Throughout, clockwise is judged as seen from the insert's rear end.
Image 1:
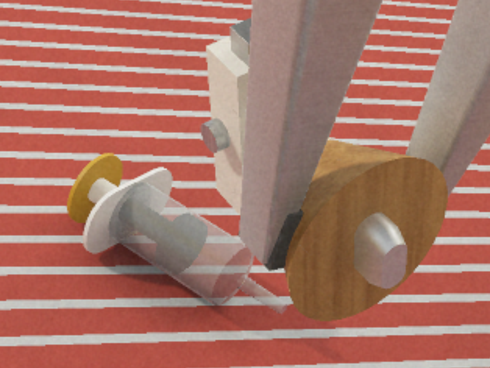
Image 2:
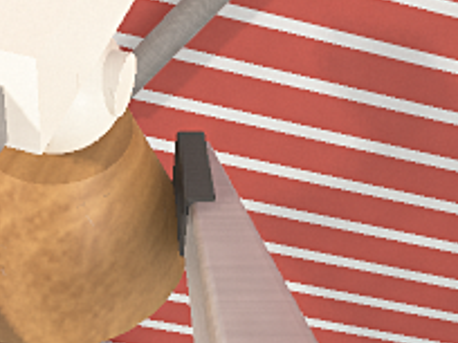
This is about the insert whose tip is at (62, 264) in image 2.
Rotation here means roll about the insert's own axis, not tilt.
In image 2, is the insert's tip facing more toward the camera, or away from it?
away

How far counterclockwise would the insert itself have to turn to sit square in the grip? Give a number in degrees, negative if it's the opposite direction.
20.0

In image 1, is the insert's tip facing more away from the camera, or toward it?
toward
